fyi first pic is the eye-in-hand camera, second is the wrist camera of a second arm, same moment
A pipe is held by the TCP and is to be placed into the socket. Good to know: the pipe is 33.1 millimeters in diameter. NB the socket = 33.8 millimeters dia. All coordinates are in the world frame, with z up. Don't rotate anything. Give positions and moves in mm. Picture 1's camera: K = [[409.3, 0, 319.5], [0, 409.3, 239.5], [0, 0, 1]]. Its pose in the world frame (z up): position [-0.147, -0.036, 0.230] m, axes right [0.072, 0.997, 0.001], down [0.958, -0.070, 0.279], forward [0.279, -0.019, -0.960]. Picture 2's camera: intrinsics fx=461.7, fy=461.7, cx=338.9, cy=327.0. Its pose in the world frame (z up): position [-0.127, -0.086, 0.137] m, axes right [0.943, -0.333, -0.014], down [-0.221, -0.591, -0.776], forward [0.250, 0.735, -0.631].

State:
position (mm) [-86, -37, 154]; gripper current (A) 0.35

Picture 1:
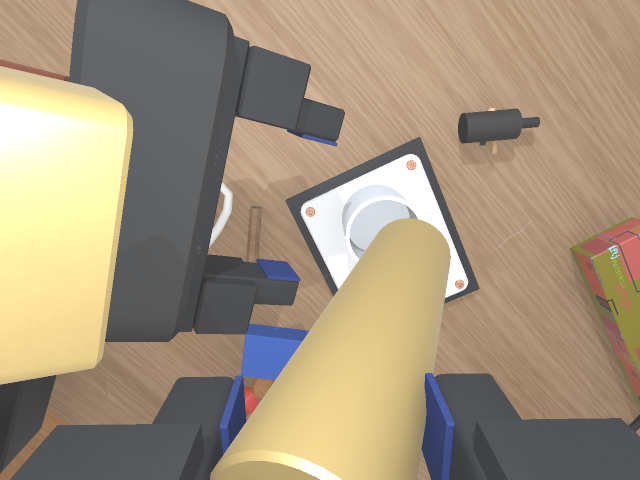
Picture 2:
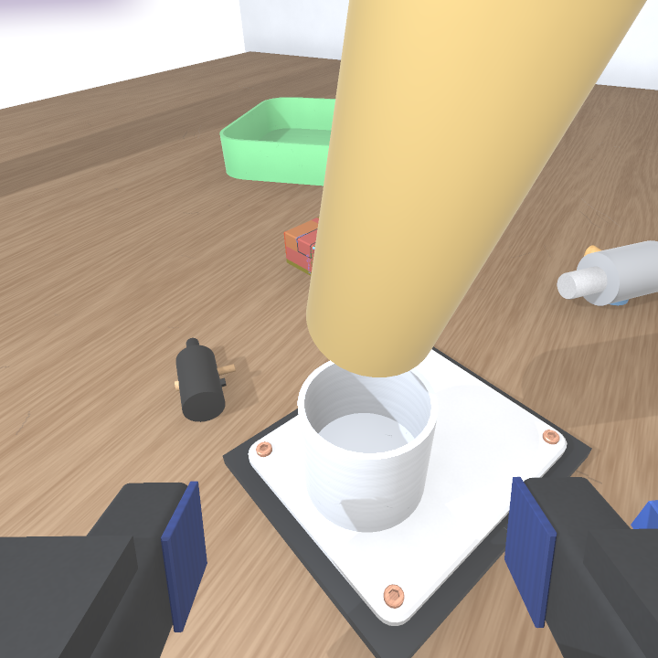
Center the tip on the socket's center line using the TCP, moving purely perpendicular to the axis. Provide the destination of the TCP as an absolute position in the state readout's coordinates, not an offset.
[-89, -44, 154]
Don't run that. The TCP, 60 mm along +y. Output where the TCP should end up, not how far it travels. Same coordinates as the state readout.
[-86, 23, 154]
